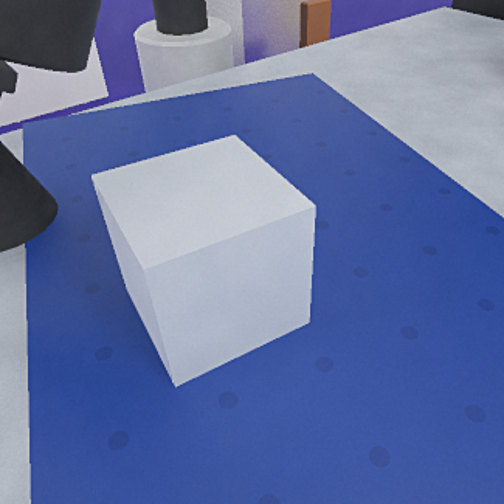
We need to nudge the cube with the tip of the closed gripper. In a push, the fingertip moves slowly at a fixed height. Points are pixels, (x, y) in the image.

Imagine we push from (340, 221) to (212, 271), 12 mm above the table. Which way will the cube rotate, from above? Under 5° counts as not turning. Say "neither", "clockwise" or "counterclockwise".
counterclockwise
